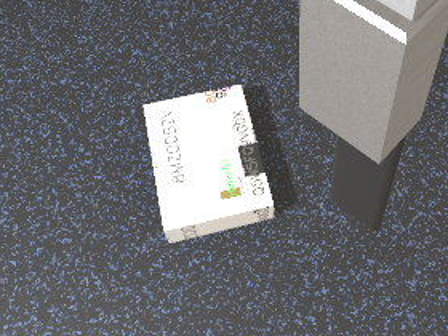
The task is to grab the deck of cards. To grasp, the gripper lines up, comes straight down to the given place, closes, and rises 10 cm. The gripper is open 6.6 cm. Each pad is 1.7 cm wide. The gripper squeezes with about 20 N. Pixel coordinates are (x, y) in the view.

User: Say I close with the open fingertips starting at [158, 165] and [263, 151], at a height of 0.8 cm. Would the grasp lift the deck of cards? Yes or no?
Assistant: No
